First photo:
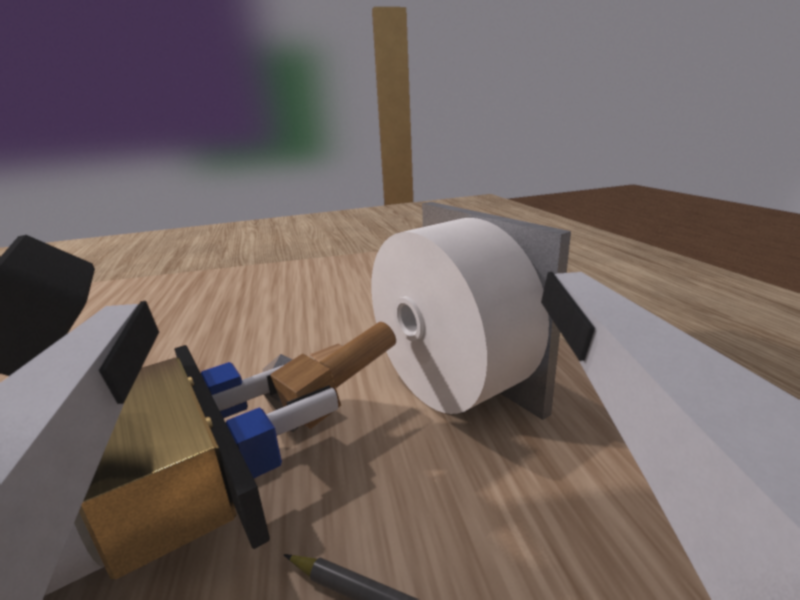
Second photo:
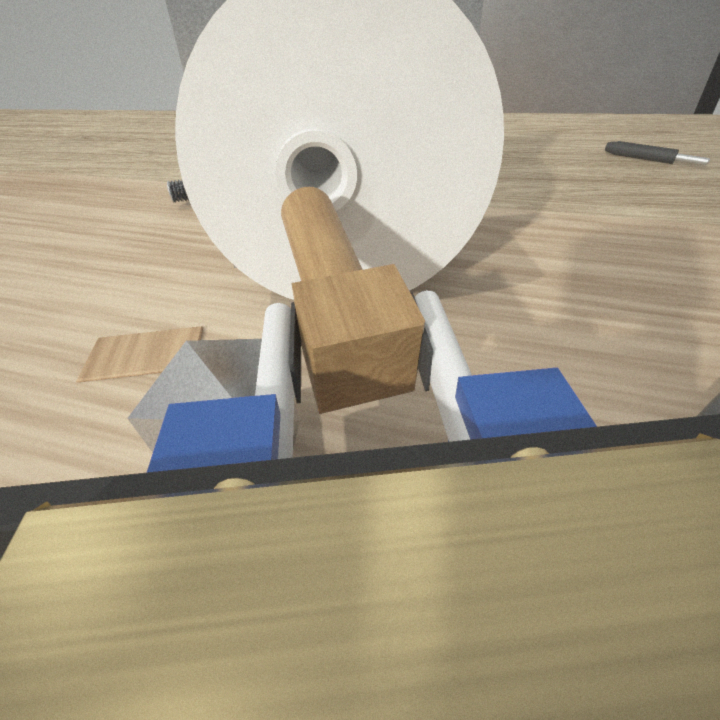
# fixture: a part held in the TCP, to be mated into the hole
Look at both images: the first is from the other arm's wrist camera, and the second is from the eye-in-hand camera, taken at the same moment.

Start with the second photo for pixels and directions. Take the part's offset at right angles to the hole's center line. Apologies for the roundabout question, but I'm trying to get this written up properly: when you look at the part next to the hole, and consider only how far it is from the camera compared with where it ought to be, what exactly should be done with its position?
Move it closer to the camera
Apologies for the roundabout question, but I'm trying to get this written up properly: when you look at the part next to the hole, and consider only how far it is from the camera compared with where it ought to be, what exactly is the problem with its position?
It's too far from the camera
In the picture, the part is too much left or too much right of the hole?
Too much left
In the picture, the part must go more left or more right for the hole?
More right
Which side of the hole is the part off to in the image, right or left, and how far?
Left, 3.1 mm
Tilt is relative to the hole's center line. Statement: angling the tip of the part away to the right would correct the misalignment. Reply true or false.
true
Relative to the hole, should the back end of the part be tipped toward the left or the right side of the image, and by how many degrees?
Toward the left side, 11 degrees
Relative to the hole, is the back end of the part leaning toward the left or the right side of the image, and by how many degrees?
Toward the right side, 11 degrees
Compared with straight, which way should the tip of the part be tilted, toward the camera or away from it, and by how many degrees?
Away from the camera, 8°
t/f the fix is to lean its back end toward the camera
true
